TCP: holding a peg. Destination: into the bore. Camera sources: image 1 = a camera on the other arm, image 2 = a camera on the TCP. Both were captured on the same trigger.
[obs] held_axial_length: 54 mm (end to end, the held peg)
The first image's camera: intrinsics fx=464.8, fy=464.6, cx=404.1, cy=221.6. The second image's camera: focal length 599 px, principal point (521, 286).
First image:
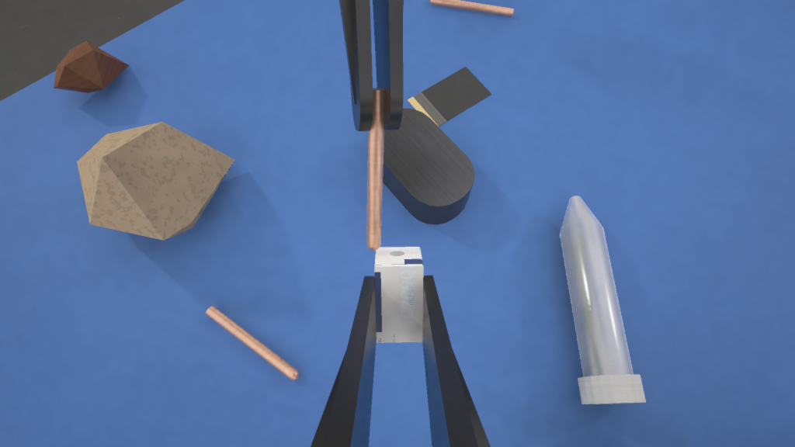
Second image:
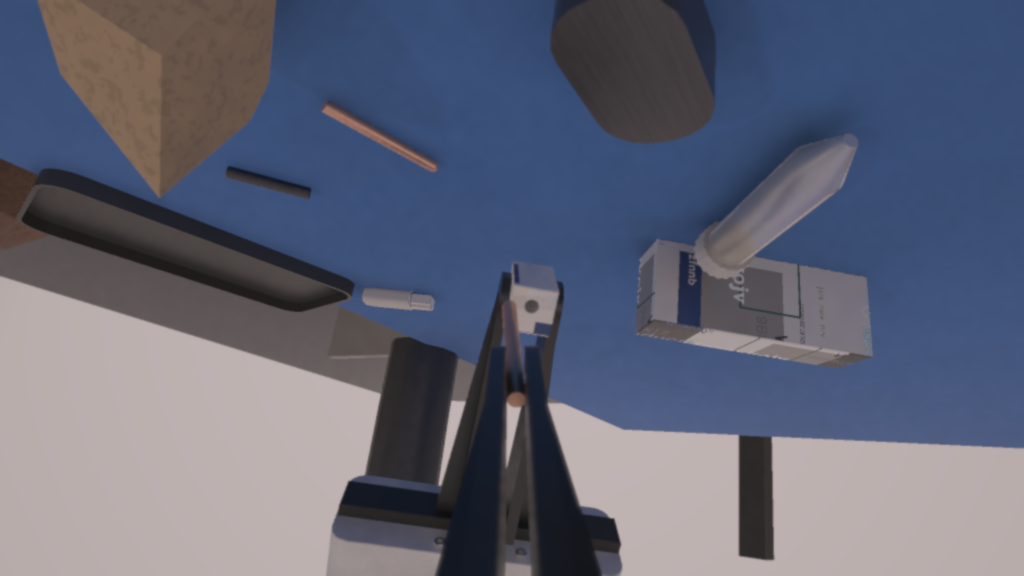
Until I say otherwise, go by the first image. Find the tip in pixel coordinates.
(373, 249)

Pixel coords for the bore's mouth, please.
(396, 253)

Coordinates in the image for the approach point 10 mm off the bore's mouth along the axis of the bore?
(396, 226)

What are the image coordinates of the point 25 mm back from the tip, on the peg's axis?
(375, 181)

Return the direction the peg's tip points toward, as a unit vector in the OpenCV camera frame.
[-0.05, 0.92, 0.40]

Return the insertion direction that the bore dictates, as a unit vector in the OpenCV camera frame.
[0.00, 0.96, 0.29]

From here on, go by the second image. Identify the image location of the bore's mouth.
(531, 306)

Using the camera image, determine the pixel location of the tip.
(509, 303)

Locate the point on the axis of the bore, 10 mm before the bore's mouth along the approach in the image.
(532, 317)

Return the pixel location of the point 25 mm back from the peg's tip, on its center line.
(512, 342)

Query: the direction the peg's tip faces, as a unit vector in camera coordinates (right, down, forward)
[-0.06, -0.45, 0.89]

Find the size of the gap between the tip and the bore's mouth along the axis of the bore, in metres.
0.0015

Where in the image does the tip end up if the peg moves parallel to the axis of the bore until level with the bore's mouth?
(509, 302)

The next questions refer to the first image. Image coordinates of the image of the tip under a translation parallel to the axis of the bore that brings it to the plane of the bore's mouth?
(373, 253)

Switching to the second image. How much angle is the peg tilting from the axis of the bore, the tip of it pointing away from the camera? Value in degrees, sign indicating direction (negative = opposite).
-7

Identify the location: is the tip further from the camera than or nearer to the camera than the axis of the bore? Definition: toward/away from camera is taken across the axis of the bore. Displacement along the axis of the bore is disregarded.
nearer

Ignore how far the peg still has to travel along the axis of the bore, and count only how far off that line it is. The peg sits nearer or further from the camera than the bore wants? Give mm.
Nearer, 2.2 mm.
